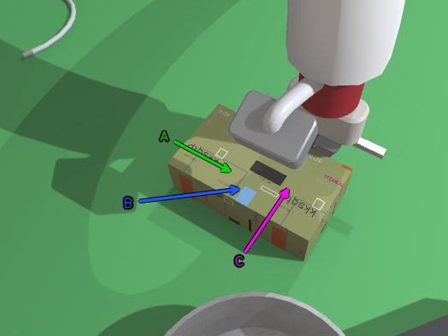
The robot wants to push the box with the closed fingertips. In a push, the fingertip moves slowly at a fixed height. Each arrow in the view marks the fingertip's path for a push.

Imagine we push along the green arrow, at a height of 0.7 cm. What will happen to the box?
It slides along with almost no turn.
